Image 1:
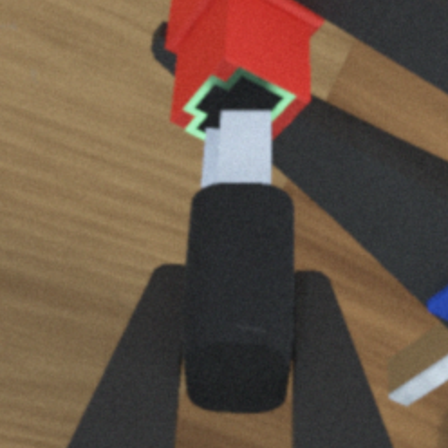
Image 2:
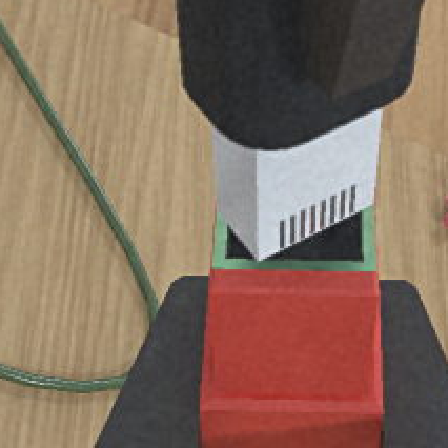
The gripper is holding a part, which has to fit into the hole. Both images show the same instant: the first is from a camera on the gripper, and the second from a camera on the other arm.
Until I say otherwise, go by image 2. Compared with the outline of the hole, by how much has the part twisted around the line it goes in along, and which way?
Anticlockwise, 34°.
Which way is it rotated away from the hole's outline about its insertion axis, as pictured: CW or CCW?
CCW
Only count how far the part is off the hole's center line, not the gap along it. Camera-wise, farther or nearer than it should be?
Nearer
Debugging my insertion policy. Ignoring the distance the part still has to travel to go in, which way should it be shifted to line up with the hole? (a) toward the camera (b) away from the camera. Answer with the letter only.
b
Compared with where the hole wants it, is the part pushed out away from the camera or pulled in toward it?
Pulled in
